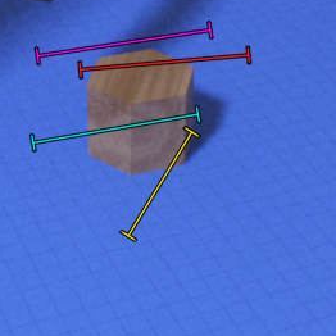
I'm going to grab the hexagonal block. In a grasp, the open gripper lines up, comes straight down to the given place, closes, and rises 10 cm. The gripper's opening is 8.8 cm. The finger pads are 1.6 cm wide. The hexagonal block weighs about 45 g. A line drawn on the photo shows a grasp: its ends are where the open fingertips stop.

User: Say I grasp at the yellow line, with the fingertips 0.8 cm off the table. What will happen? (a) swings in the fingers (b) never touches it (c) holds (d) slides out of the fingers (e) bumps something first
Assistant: e
